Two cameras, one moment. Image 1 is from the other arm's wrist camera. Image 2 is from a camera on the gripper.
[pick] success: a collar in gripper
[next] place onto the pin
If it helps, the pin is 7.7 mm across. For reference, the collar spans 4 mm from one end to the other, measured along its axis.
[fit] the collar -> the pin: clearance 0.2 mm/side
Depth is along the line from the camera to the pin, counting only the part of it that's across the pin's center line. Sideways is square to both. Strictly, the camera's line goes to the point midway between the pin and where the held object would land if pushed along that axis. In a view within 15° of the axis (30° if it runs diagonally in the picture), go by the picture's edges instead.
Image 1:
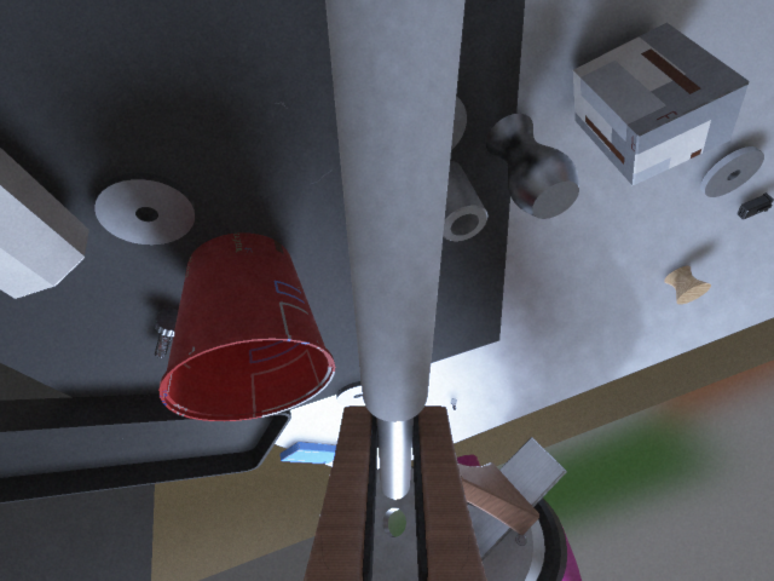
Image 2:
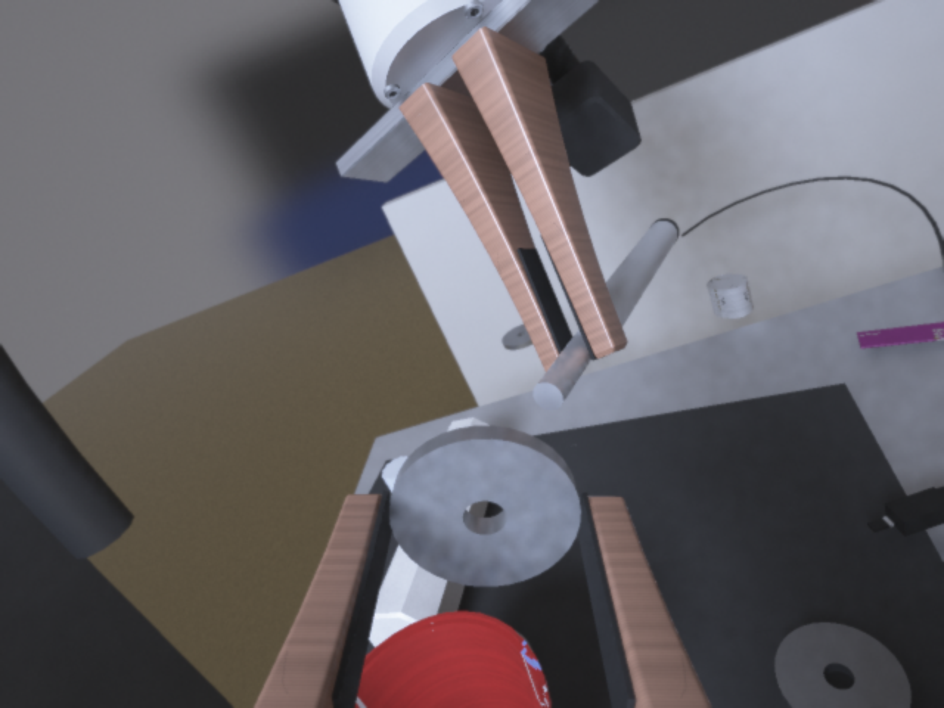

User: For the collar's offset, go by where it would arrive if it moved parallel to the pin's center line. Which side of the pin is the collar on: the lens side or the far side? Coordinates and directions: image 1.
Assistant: the far side

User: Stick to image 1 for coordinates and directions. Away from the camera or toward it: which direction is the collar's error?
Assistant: Away from the camera.

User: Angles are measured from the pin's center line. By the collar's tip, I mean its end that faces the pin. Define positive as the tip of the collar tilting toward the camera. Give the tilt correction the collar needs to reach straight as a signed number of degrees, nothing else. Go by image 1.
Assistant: -14.1

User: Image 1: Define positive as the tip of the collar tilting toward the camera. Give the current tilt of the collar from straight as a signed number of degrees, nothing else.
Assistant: 14.1

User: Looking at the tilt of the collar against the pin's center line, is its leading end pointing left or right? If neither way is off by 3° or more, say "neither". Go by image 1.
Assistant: left

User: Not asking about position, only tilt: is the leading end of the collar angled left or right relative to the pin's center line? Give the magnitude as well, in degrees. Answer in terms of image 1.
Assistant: 22.4° left
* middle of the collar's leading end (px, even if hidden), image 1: [394, 522]
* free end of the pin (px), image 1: [395, 483]
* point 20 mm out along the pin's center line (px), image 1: [395, 511]
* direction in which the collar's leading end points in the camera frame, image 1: [-0.38, -0.49, -0.79]
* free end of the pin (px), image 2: [547, 396]
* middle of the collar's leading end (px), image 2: [484, 501]
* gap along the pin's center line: 36.1 mm
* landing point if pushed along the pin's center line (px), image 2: [551, 404]
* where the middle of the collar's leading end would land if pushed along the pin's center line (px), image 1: [394, 475]
